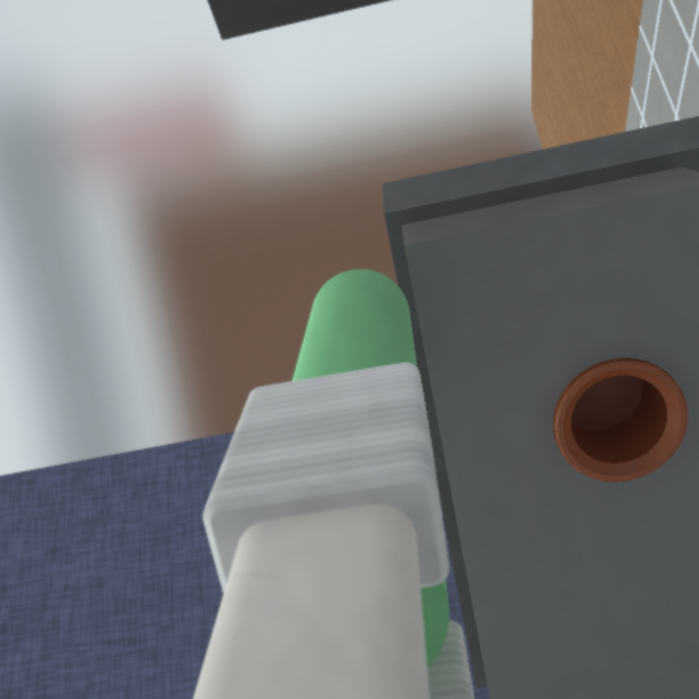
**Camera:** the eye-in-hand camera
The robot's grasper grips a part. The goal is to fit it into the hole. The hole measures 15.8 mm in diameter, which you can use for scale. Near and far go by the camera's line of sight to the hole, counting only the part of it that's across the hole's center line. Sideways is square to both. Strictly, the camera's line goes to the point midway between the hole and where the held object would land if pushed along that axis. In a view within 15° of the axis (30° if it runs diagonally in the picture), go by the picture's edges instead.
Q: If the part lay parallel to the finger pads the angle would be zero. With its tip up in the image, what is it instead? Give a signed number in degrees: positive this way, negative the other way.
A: 0
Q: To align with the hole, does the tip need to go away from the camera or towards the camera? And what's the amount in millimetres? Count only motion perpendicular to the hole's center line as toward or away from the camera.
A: Away, 33.6 mm
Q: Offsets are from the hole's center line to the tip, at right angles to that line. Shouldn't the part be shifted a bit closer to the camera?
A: No
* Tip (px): (360, 317)
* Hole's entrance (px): (621, 423)
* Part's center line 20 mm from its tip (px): (357, 357)
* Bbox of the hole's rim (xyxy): [573, 378, 670, 467]
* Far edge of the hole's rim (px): (635, 464)
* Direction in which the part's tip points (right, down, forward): [0.04, -0.36, 0.93]
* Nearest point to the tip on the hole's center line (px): (625, 429)
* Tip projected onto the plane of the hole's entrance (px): (360, 314)
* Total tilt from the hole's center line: 0°
